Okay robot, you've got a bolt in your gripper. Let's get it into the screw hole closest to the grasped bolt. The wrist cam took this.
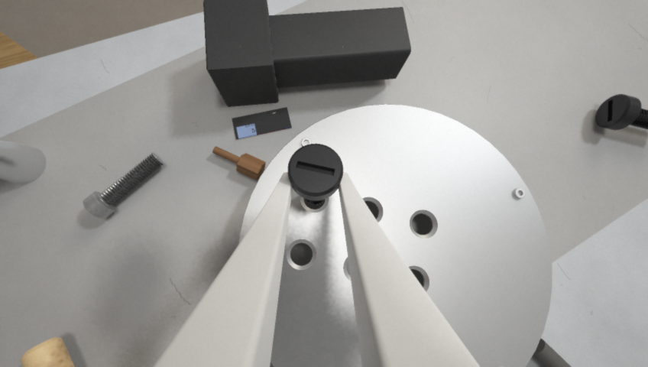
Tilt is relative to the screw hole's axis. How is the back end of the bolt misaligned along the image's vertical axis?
Tilted up

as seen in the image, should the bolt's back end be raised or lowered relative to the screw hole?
it should be lowered.

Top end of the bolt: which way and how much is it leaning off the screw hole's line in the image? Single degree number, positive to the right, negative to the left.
-3°

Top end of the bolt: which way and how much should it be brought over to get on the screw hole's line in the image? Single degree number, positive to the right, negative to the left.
3°

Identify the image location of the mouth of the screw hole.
(314, 198)

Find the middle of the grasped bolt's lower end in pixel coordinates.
(315, 194)

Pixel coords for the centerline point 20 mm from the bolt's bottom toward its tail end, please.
(315, 183)

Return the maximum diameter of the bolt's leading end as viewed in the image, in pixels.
21

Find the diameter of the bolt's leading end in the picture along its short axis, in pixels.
20

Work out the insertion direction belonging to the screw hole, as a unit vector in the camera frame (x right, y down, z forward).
[-0.05, 0.19, 0.98]

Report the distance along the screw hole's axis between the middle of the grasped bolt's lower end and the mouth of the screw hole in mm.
Hard to tell from nearly end-on: roughly 0 to 12 mm. A side view would help.

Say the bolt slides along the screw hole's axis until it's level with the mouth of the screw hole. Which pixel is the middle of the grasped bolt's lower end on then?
(314, 196)
